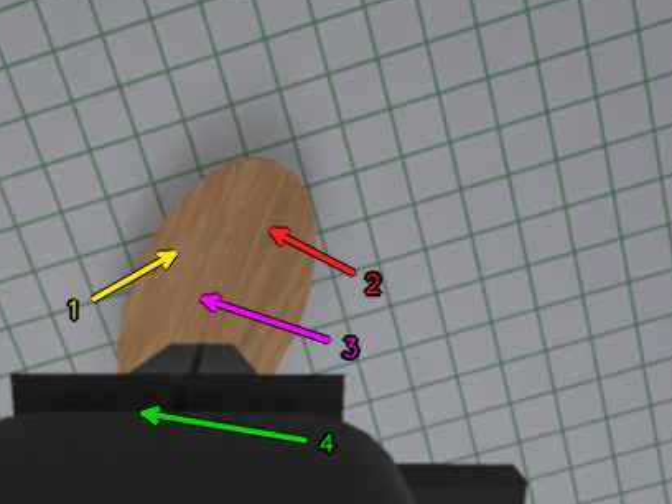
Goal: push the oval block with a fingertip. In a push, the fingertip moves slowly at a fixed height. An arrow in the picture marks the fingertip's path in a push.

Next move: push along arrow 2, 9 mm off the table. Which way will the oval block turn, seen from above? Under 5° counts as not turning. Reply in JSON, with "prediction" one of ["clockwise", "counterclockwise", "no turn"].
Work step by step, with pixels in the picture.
The push goes from [353, 272] to [272, 230].
In the picture, it goes mostly left.
The center of mass is at [215, 302].
The push's line passes above the center of mass.
Pushing left, above the center of mass, turns it counterclockwise.
Answer: {"prediction": "counterclockwise"}
